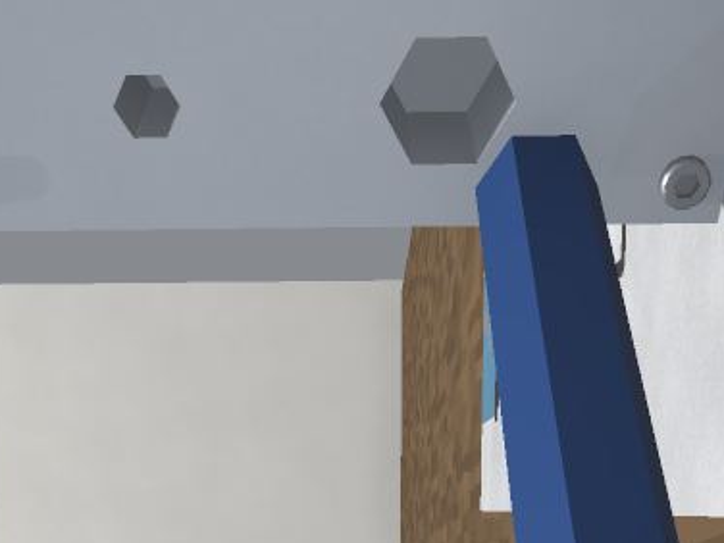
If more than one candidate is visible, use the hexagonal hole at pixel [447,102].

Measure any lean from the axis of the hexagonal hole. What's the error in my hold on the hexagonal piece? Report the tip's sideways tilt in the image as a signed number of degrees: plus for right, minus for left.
3°

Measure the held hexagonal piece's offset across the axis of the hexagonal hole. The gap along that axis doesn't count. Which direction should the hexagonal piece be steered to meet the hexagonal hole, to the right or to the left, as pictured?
It should be steered to the left.

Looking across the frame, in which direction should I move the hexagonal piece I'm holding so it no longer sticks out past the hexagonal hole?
To the left.

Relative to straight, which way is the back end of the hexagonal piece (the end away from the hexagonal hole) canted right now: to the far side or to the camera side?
Far side

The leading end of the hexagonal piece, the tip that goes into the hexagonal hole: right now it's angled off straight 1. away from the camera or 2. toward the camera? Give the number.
2

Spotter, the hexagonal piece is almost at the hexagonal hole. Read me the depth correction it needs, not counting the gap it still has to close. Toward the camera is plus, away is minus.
+12.0 mm

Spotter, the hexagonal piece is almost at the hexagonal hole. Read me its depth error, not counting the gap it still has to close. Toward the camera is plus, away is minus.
-12.0 mm
